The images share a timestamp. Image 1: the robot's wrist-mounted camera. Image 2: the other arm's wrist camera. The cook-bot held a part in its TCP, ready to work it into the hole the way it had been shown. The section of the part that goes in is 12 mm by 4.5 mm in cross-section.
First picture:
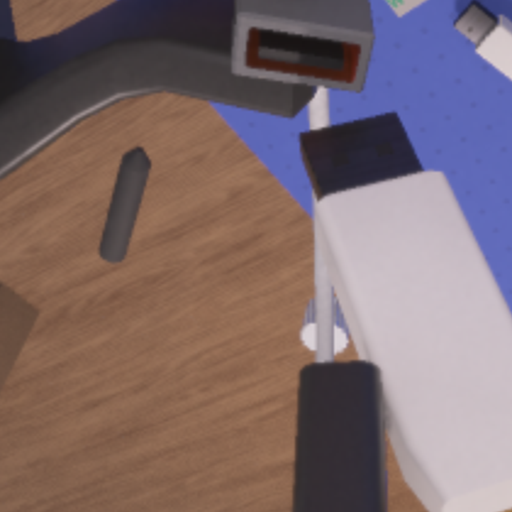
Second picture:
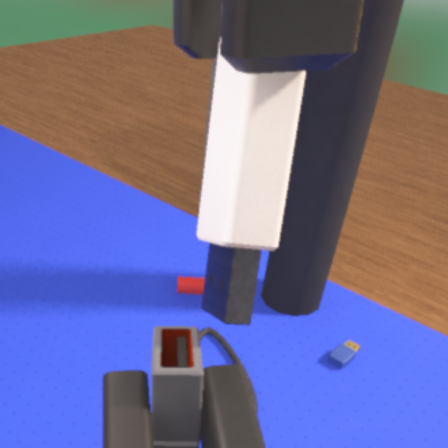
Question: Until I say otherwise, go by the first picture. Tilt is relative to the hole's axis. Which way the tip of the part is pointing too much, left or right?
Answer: It points too much to the left.
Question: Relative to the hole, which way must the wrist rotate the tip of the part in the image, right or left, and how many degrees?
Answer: Right, 13 degrees
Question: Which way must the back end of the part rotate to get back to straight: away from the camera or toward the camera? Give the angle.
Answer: Toward the camera, 9°
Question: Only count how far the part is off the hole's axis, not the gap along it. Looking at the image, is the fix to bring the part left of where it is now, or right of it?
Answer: The fix is to bring it left.
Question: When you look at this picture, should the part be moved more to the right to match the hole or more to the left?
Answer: left
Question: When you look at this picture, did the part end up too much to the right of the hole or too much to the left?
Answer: right
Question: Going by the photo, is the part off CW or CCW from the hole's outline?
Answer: It's off 14° CCW.
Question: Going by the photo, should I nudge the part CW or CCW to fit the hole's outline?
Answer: Nudge it 14° CW.
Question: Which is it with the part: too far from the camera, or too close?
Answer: Too far from the camera, 9.3 mm.
